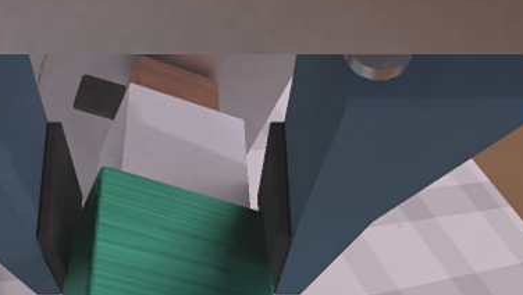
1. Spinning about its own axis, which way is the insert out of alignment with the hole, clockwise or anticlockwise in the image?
It's out clockwise.

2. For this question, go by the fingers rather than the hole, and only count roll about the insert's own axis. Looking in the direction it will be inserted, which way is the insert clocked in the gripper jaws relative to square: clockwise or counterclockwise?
Clockwise

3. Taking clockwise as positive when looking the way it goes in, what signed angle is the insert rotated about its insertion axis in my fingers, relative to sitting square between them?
22°

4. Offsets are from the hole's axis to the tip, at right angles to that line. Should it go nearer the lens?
No

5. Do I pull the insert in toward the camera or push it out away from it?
Push it out away from the camera, 6 mm.

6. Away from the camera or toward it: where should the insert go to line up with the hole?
Away from it

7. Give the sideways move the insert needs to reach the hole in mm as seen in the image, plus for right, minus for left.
-9 mm

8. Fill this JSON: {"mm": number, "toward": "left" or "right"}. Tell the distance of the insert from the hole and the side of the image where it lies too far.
{"mm": 9, "toward": "right"}

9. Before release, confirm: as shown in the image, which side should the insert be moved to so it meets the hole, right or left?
Left
